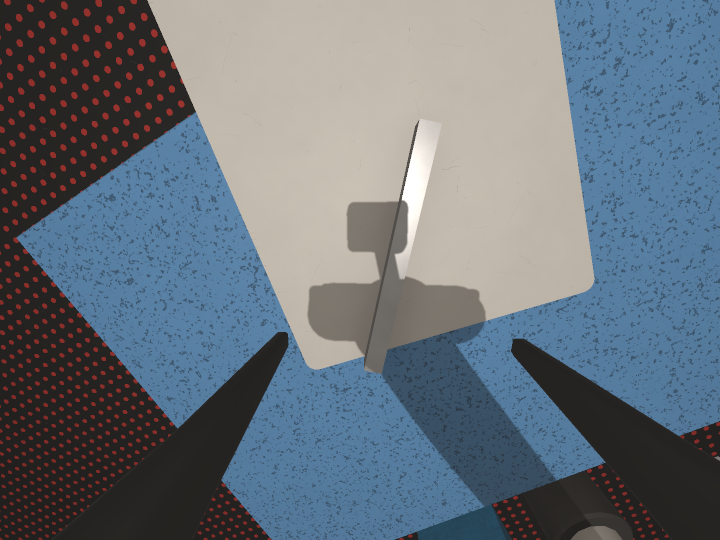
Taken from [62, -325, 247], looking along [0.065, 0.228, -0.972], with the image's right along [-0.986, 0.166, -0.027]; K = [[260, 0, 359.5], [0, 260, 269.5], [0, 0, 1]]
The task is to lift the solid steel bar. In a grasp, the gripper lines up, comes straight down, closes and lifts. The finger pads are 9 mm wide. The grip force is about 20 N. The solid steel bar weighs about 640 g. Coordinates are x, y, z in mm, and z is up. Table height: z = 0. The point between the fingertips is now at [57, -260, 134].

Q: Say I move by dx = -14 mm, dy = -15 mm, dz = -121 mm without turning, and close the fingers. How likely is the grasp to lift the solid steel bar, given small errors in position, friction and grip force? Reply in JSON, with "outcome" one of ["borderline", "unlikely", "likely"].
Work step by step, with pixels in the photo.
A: Open fingertips: [338, 257] and [455, 259]
Their height above the table: 13 mm
Way in: clear.
The fingers overlap it by 7 mm from their tips.
Width at the pads: 18 mm
Once gripped, the pads press on it about 10° from head-on.
Weight: about 640 g
Center of mass: [397, 259], 1 mm horizontally from the middle of where it's gripped
The pads can hold that.
Answer: {"outcome": "likely"}

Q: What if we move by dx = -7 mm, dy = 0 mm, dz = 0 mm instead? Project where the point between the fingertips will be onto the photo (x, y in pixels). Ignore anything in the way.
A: [413, 340]

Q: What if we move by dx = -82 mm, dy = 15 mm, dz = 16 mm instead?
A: [606, 367]

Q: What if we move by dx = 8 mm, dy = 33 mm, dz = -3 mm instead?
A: [391, 399]

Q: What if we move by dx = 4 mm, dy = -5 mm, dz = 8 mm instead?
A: [390, 342]
